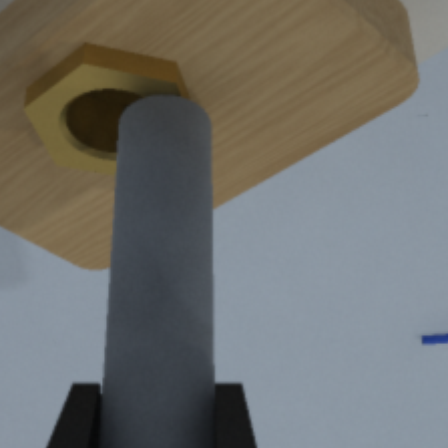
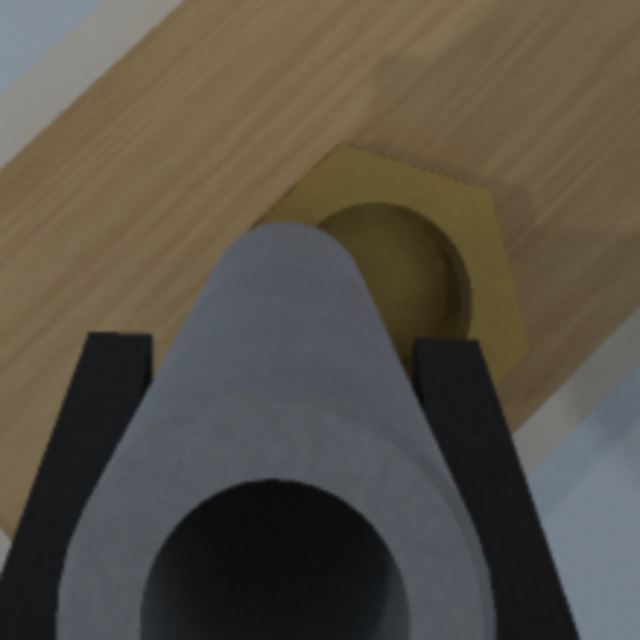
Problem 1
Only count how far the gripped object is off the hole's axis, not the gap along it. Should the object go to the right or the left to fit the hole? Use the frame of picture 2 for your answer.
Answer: It should go to the right.

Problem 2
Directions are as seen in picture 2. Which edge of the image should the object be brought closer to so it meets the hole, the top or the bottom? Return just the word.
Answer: top

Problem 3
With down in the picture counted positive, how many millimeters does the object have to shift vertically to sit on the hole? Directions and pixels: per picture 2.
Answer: -0.6 mm

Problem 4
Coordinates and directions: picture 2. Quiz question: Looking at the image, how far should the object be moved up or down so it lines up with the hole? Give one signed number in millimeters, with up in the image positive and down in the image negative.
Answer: +0.6 mm
